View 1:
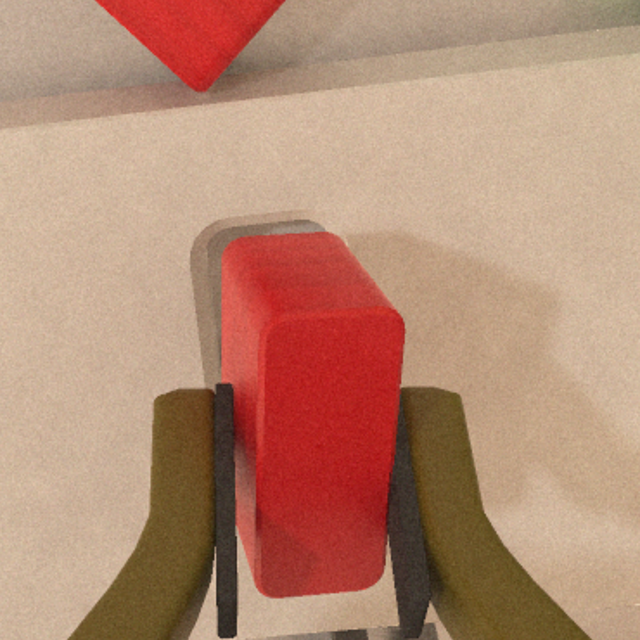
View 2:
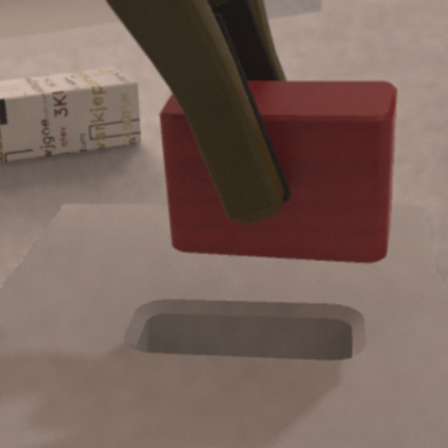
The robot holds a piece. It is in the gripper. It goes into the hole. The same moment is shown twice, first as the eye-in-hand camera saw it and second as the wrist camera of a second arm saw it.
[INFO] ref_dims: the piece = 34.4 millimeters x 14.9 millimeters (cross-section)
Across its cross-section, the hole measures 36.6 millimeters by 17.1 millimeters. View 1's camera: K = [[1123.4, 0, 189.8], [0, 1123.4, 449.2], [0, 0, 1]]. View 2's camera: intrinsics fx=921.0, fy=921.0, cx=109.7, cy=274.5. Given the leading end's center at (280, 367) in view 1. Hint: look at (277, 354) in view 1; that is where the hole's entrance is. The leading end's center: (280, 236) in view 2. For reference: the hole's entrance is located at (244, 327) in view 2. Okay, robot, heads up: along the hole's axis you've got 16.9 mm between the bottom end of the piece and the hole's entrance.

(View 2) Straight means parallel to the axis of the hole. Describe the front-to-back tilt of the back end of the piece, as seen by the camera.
Leaning toward the camera
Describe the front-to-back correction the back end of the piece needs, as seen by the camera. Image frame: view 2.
Leaning away from the camera
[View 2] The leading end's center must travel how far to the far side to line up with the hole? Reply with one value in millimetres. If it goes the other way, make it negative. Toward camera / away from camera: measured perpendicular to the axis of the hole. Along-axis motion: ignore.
0
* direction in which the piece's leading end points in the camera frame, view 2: [0.12, 0.85, 0.52]
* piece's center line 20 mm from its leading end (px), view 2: (277, 123)
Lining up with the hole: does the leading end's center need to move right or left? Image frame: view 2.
left
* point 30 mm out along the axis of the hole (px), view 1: (291, 462)
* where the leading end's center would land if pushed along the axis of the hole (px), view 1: (273, 314)
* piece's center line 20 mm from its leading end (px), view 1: (317, 445)
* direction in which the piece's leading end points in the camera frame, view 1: [-0.13, -0.48, 0.86]
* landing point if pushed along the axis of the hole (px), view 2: (279, 328)
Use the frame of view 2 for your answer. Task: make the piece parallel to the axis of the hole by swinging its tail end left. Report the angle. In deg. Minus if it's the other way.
-1
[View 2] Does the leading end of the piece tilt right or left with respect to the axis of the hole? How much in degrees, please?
right, 1 degree
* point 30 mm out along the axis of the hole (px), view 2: (241, 160)
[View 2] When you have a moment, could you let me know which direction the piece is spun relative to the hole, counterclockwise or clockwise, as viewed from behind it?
Clockwise
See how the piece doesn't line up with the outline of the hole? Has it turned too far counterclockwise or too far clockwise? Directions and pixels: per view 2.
clockwise
